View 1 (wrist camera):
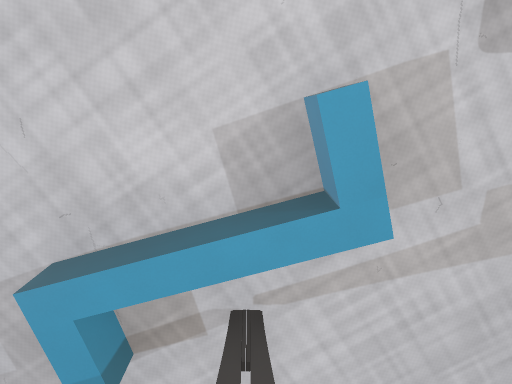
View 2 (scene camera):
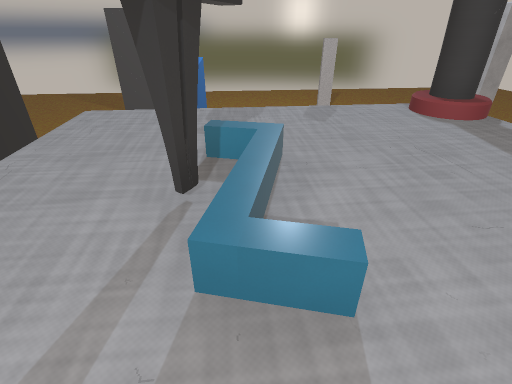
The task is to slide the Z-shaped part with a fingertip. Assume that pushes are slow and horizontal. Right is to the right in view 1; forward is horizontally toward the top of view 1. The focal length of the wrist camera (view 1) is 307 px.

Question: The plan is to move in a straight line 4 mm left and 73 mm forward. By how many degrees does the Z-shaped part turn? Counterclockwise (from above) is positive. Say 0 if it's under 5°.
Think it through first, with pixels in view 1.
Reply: The push goes from [246, 313] to [236, 169].
In view 1, it goes mostly up.
The center of mass is at [205, 252]. Projected to the push's height, it's at [207, 245].
The push's line passes right of the center of mass.
Pushing up, right of the center of mass, turns it counterclockwise.
Answer: 17

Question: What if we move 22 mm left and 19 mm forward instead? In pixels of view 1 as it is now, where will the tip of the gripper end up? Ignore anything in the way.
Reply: [199, 281]
